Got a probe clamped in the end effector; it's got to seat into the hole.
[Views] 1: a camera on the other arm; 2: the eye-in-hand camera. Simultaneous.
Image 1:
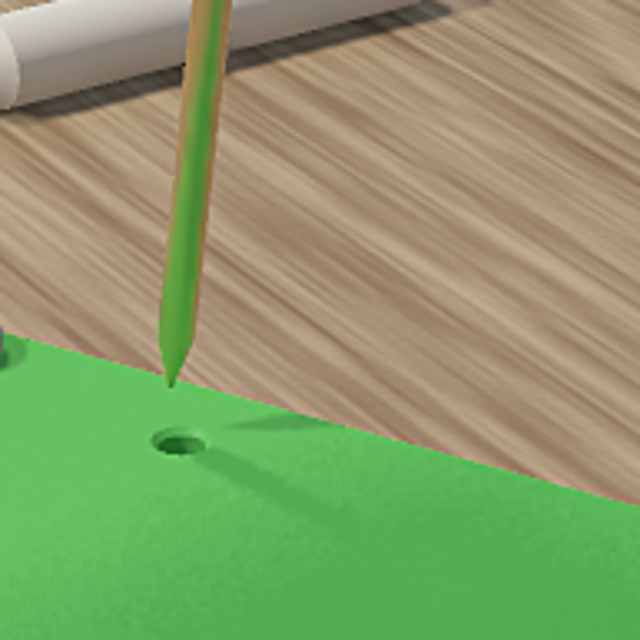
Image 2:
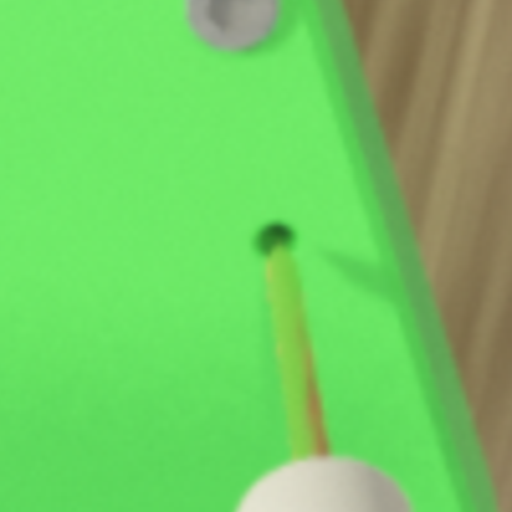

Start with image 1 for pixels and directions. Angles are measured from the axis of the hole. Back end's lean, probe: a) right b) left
a
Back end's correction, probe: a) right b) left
b
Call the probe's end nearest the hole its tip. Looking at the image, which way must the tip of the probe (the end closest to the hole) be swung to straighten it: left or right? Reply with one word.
right
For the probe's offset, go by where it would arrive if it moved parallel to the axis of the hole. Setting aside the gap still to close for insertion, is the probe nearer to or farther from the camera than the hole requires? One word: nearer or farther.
farther
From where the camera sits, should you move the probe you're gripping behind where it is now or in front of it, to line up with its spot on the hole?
In front
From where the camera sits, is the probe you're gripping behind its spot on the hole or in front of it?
Behind
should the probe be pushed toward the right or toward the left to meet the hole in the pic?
toward the right
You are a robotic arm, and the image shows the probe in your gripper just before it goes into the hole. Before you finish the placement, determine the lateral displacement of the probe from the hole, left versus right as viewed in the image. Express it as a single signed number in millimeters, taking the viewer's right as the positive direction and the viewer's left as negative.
-0.7 mm
